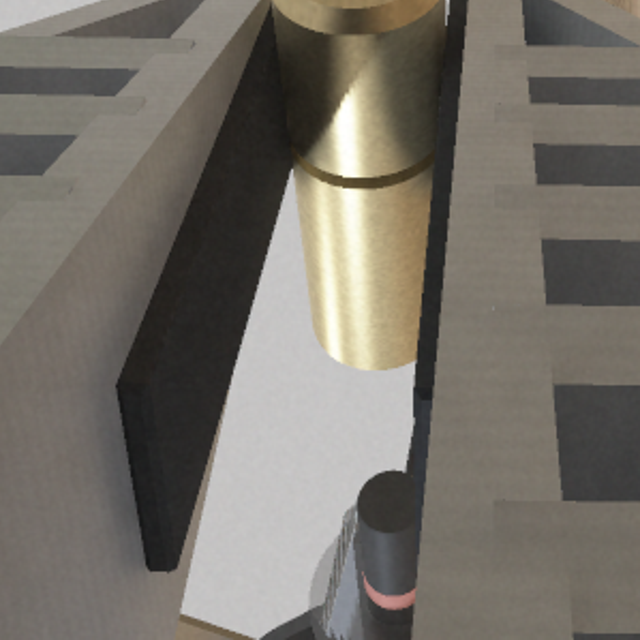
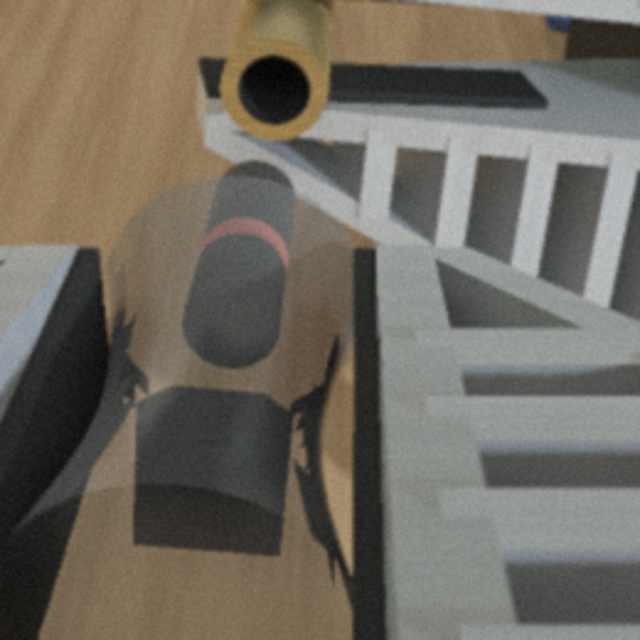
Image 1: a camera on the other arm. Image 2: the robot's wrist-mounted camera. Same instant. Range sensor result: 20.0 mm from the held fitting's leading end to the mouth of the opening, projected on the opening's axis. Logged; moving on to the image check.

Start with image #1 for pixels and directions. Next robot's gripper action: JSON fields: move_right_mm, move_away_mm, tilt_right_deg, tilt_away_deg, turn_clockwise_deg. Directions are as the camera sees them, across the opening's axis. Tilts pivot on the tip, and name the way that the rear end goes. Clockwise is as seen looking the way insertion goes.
{"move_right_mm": 0.2, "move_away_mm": 0.1, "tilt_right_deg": 0, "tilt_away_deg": 0, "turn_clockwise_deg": 0}
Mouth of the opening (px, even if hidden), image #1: (380, 311)
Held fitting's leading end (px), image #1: (390, 500)
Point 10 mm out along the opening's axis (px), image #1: (387, 413)
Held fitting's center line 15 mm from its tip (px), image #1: (398, 606)
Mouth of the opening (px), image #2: (274, 90)
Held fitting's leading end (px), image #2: (255, 196)
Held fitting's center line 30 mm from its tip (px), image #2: (197, 501)
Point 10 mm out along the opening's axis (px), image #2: (265, 138)
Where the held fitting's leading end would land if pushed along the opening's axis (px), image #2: (275, 88)
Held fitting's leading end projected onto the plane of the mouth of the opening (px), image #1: (377, 312)

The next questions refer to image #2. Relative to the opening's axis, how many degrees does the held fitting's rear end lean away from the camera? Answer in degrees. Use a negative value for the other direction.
0

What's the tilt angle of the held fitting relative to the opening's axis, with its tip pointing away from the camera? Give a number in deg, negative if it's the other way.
0
